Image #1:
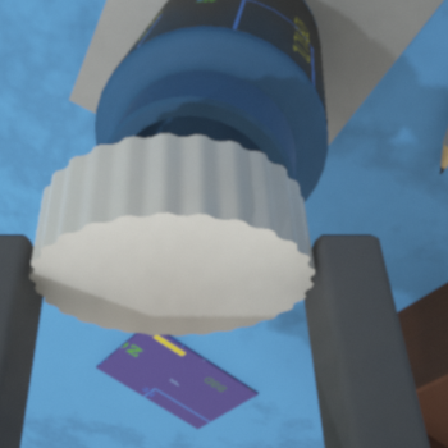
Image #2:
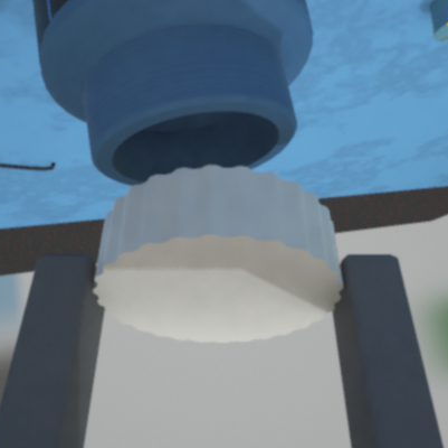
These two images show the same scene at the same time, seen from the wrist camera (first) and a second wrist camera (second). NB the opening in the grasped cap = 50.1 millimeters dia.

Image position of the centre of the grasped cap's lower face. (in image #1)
(173, 218)
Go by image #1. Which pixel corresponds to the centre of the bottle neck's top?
(194, 189)
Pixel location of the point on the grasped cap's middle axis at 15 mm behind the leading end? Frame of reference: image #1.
(172, 283)
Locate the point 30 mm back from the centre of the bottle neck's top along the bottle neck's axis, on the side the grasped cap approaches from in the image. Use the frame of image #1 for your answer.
(171, 270)
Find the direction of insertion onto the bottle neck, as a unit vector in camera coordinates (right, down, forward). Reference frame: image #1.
[0.19, -0.58, 0.80]
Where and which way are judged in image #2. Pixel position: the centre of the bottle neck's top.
(197, 153)
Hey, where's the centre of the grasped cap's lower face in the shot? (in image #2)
(218, 240)
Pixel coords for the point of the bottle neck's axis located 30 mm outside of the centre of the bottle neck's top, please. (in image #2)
(220, 275)
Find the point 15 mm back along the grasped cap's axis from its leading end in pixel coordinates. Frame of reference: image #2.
(218, 296)
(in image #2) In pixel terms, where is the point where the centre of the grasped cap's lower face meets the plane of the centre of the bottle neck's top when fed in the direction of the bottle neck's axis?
(203, 161)
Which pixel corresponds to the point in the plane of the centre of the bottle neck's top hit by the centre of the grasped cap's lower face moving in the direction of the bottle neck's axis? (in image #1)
(189, 168)
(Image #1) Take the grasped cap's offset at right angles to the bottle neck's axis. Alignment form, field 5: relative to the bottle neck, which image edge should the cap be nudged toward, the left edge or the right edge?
Right edge
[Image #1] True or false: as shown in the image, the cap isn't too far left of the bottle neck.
False
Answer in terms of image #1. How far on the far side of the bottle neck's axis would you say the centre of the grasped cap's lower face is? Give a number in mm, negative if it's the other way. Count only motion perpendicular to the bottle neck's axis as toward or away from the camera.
-5.5
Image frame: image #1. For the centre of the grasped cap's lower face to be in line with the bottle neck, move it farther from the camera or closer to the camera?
Farther
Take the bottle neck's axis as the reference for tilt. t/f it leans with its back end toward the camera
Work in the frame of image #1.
false
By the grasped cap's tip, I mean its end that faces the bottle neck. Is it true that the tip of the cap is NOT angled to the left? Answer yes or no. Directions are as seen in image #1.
no
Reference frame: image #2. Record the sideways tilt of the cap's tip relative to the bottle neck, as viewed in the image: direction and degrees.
Right, 10°
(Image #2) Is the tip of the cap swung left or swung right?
It's swung right.
